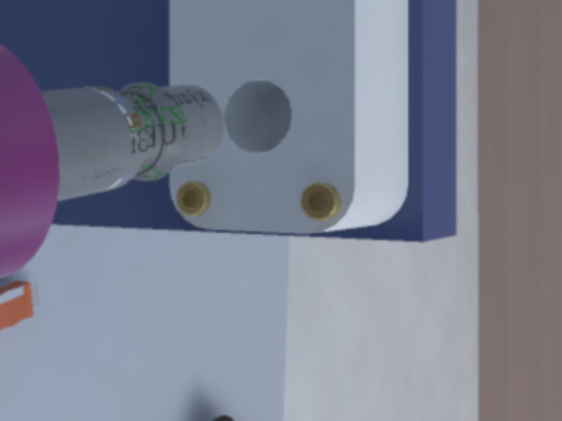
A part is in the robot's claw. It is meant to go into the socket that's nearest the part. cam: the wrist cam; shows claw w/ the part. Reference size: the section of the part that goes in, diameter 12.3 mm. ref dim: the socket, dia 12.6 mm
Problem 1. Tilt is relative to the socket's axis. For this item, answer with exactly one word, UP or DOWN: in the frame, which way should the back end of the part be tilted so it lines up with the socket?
UP

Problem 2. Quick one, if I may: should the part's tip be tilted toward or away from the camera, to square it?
Away

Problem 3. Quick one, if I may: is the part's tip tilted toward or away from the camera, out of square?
Toward

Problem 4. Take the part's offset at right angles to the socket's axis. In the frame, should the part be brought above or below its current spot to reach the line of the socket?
Above

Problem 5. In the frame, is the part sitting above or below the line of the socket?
Below

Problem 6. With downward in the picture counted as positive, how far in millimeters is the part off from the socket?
+2.2 mm
